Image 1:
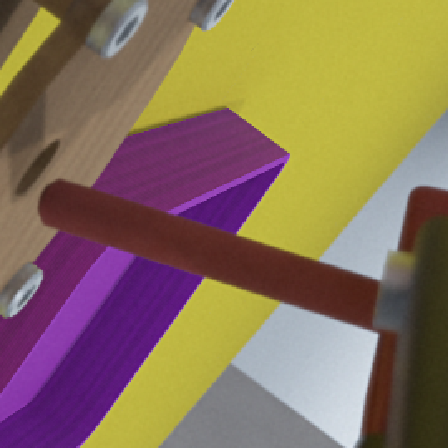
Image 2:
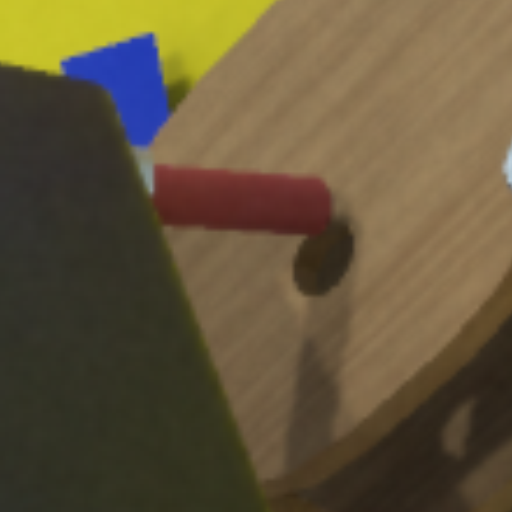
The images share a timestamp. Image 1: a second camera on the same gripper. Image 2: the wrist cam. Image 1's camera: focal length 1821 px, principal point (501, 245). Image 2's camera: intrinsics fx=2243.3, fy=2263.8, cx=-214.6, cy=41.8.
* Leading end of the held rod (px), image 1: (45, 199)
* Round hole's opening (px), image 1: (37, 167)
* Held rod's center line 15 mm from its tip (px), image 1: (203, 250)
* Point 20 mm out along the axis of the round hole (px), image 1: (225, 306)
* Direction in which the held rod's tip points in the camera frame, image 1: [-0.94, -0.29, 0.15]
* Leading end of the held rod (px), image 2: (322, 207)
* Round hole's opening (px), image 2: (322, 258)
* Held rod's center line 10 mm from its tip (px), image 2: (203, 198)
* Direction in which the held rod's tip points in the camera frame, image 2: [0.94, 0.09, 0.32]
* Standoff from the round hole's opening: 1.7 mm
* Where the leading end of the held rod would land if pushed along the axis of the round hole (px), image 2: (339, 216)
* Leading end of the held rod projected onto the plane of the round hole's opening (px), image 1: (30, 188)
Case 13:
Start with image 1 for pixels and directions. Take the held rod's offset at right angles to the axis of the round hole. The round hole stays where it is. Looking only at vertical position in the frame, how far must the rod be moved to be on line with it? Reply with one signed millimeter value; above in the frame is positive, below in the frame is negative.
+1.8 mm
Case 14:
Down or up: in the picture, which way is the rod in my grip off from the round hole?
down
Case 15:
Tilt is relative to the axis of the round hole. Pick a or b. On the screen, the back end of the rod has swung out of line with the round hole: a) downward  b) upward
b
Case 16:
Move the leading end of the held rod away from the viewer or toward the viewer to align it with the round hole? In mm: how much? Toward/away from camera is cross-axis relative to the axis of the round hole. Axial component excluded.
2.8 mm toward
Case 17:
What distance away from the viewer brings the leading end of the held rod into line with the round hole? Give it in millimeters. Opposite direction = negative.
-2.8
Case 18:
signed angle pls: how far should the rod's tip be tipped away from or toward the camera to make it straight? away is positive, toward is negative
-13.1°
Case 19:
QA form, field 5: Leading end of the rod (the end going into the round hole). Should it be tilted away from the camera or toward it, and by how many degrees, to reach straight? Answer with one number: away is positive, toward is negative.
-13.1°
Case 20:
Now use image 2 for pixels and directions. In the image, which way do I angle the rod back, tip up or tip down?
Tip down
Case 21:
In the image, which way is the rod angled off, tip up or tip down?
Tip up
